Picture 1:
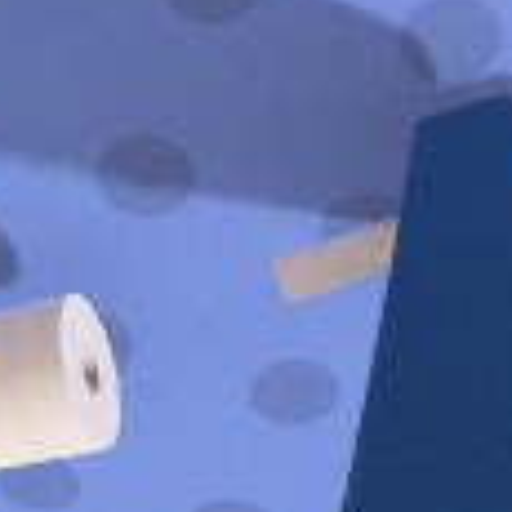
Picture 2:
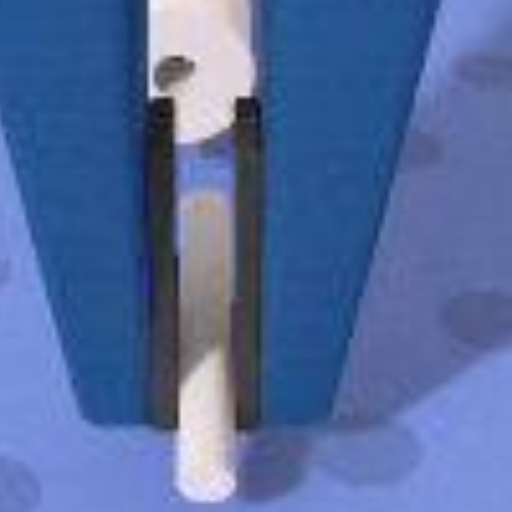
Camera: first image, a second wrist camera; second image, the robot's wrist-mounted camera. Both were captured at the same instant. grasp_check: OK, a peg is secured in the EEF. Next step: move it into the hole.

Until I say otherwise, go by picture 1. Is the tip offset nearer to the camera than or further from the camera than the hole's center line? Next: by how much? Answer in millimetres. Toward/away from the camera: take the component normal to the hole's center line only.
0.7 mm further
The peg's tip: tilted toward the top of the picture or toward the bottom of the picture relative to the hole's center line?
Down
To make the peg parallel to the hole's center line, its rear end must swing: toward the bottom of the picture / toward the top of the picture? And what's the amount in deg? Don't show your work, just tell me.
5° down
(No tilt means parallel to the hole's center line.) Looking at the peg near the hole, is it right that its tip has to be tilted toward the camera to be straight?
No
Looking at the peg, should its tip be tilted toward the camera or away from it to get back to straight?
away
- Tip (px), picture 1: (280, 282)
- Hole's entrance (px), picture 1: (91, 370)
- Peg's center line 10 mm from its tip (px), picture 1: (391, 242)
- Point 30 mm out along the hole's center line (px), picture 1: (427, 289)
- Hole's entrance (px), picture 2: (175, 77)
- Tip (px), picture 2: (204, 206)
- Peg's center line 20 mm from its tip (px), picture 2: (205, 377)
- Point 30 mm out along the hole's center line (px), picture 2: (170, 258)
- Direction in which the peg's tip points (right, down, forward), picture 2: [0.00, -0.75, 0.66]
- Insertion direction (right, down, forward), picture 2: [0.00, -0.65, 0.76]
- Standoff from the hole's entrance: 18.0 mm
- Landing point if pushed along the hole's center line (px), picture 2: (204, 104)
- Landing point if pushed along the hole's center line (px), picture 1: (83, 328)
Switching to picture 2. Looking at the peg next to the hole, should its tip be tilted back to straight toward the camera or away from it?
Its tip should be tilted back away from the camera.
